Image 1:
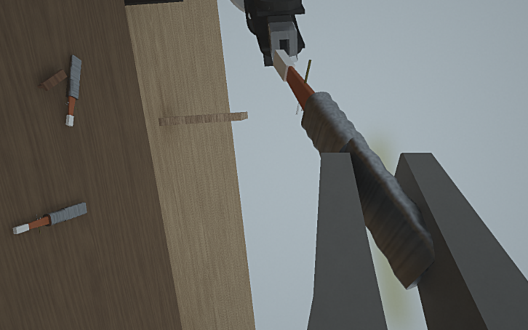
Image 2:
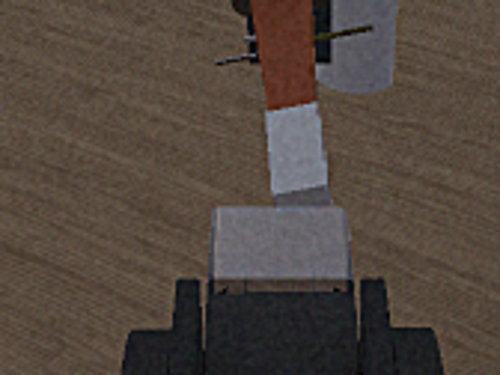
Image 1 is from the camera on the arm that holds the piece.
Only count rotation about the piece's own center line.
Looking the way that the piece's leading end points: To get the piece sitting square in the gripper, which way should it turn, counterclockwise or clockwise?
Counterclockwise

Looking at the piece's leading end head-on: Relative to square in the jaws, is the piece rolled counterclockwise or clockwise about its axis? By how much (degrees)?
Counterclockwise, 12.8 degrees

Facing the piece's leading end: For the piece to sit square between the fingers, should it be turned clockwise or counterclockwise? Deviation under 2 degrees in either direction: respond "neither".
Clockwise

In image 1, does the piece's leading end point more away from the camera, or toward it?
Away
